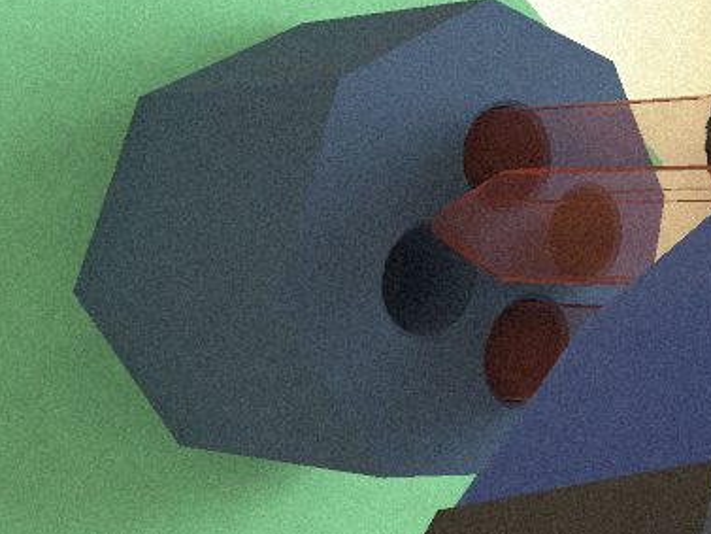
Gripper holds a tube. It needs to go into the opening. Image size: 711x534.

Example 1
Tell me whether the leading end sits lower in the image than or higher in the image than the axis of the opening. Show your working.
Leading end at [441, 224], opening at [436, 278]
Gap along the axis ≈ 3.0 mm
Pushed straight in, it lands at [431, 224]
Its miss has a component of 54.2 px toward the top of the picture
Scale that way ≈ 5.11 px/mm
Offset = 54.2 / 5.11 = 10.6 mm
So: Higher
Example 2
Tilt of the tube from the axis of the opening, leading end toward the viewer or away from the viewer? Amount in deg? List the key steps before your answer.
Leading end at [441, 224]
50 mm back along its center line: [646, 226]
If it were straight, that would be at [644, 223]
The difference has a component of 2.3 px away from the viewer
At about 3.66 px/mm, that's 2.3 / 3.66 = 0.6 mm
Its rear end leans asin(0.6 / 50) = 1° that way, so its leading end points toward the viewer
So: Toward, 1 degree
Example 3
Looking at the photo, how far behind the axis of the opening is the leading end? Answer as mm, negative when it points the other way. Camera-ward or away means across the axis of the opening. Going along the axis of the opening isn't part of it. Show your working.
Leading end at [441, 224], opening at [436, 278]
Gap along the axis ≈ 3.0 mm
Pushed straight in, it lands at [431, 224]
Its miss has a component of 10.5 px toward the viewer
Scale that way ≈ 4.22 px/mm
Offset = 10.5 / 4.22 = 2.5 mm
So: -2.5
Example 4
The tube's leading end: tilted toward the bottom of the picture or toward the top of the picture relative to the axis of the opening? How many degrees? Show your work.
Leading end at [441, 224]
50 mm back along its center line: [646, 226]
If it were straight, that would be at [644, 223]
The difference has a component of 2.0 px toward the bottom of the picture
At about 5.73 px/mm, that's 2.0 / 5.73 = 0.3 mm
Its rear end leans asin(0.3 / 50) = 0° that way
So: 0 degrees
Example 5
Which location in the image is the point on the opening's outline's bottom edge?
[431, 335]
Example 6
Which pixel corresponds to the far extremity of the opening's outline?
[481, 277]
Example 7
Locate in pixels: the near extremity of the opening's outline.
[387, 279]
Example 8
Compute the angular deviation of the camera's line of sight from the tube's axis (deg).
41 degrees
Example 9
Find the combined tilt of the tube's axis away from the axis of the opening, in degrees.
1 degree
